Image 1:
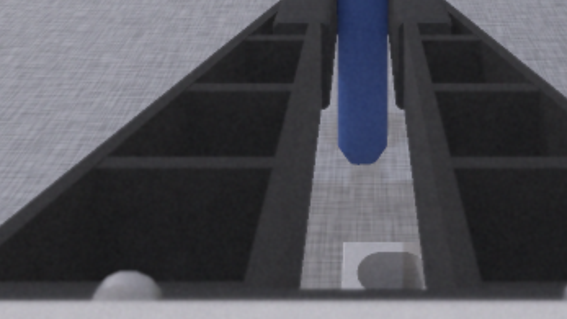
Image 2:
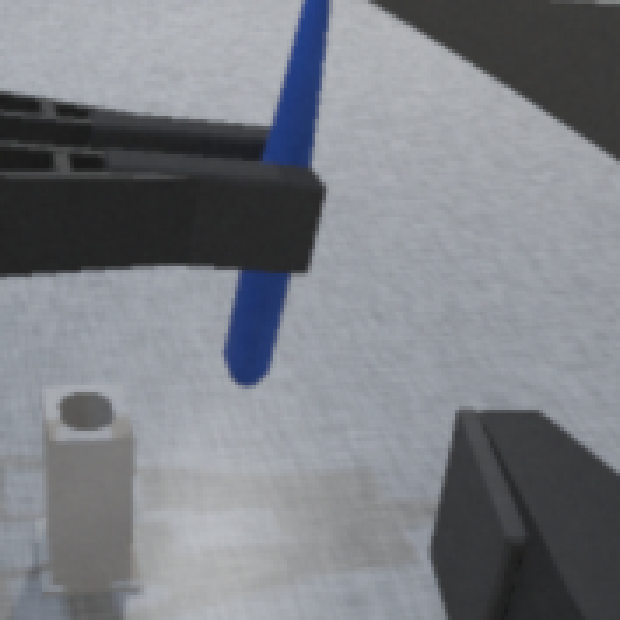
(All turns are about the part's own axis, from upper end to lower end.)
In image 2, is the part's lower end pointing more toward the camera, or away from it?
Away
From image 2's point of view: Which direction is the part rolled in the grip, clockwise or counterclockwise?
Counterclockwise
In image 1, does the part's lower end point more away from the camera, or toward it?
Away
